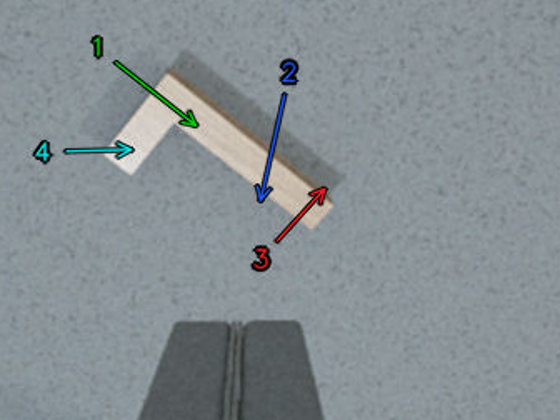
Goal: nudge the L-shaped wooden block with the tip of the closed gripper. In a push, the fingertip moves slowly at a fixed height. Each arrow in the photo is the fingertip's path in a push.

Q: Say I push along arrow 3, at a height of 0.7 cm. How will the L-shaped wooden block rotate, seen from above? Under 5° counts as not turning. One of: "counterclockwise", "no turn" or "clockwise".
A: counterclockwise
